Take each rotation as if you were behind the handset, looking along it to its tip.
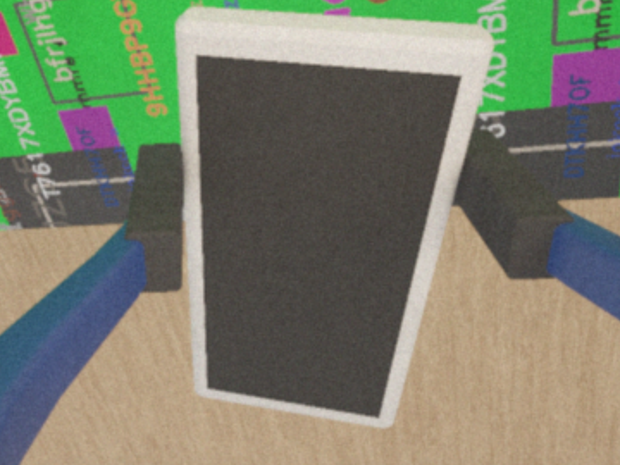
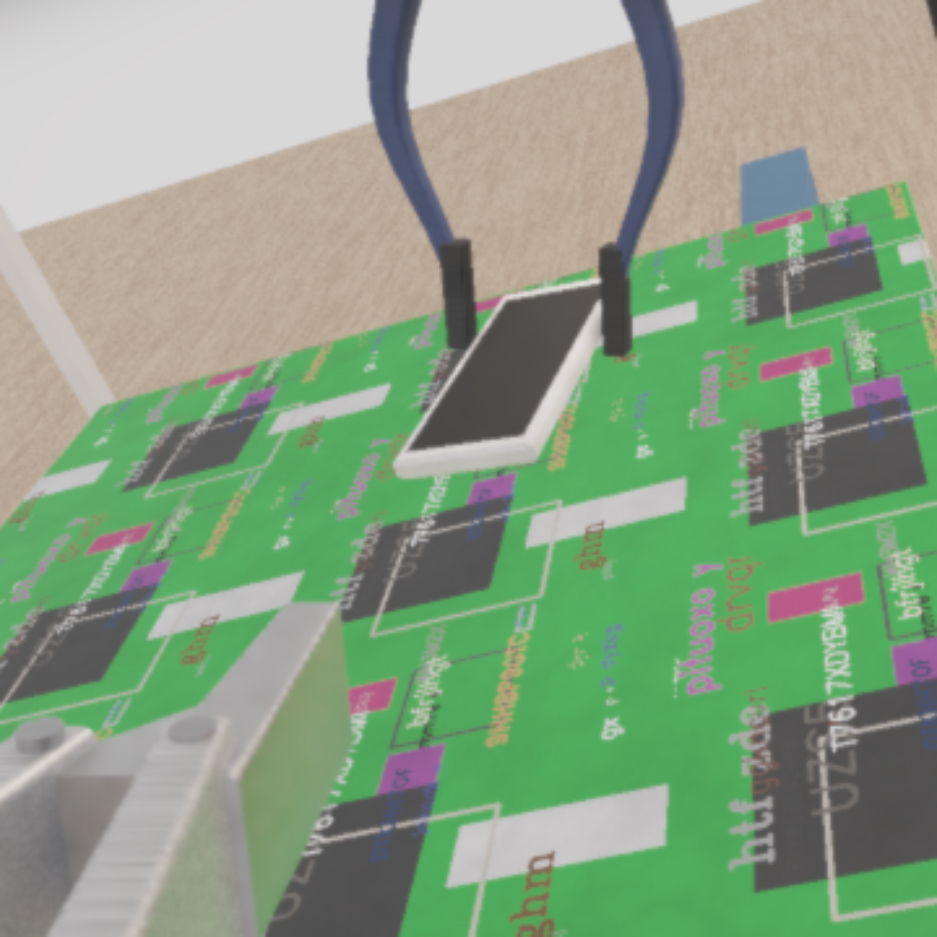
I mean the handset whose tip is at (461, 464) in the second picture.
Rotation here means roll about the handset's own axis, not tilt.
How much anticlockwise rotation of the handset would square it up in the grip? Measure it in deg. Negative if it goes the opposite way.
+13.3
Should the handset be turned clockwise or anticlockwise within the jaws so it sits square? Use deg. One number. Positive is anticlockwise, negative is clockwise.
+13.3
